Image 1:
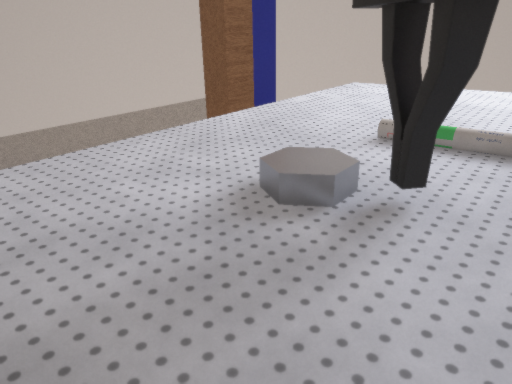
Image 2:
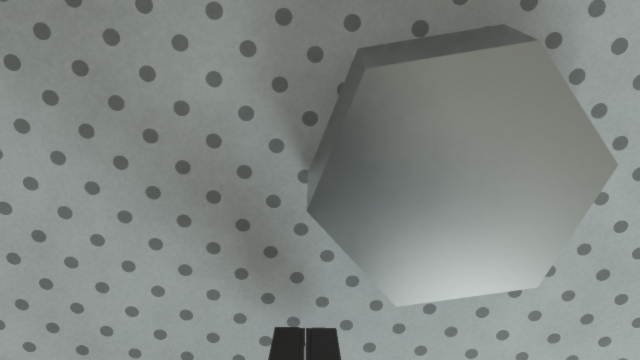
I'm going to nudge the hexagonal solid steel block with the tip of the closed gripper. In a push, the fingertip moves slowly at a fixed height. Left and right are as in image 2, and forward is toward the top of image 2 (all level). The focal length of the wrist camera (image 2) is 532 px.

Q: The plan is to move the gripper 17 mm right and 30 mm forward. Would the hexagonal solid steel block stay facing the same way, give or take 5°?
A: Yes
